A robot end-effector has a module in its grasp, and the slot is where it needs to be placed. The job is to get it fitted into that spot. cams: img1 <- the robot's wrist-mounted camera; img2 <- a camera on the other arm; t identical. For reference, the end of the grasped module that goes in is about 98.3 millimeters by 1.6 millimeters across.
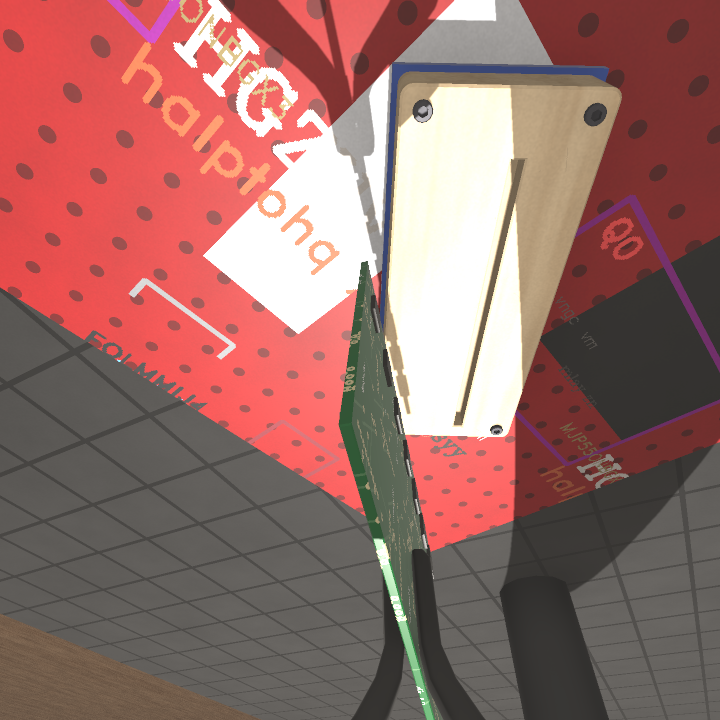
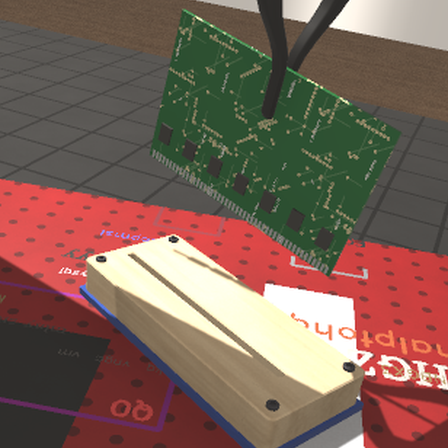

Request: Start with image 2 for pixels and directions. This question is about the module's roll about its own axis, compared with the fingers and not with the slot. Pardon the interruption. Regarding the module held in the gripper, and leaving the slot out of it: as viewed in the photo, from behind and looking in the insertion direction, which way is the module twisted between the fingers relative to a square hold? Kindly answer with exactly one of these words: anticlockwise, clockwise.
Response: anticlockwise
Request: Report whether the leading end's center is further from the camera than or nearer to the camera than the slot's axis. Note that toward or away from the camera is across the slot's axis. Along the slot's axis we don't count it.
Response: further
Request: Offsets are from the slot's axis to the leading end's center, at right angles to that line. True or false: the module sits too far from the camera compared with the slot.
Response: True
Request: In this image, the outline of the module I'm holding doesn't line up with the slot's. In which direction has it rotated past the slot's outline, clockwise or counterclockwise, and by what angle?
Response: Counterclockwise, 14°.
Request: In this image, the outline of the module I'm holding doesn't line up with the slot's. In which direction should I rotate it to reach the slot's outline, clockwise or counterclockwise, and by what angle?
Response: Clockwise, 14°.
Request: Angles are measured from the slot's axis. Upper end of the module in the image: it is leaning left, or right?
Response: right
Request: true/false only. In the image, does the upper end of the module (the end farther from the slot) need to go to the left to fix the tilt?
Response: true
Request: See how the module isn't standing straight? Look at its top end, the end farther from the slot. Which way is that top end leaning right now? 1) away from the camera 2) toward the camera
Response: 2
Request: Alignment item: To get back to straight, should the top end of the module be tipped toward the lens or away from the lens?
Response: The top end should be tipped 7° away from the lens.
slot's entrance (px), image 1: [481, 322]
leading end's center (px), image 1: [400, 423]
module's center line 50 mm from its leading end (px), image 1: [408, 580]
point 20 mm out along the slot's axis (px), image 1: [493, 363]
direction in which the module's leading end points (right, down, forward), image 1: [0.04, -0.49, 0.87]
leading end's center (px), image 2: [234, 211]
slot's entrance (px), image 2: [198, 307]
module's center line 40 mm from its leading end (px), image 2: [264, 127]
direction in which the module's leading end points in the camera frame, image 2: [-0.25, 0.71, 0.65]
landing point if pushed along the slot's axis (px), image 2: [224, 275]
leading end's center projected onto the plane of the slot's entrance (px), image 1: [396, 354]
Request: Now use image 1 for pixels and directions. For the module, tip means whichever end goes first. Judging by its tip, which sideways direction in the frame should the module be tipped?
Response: Right
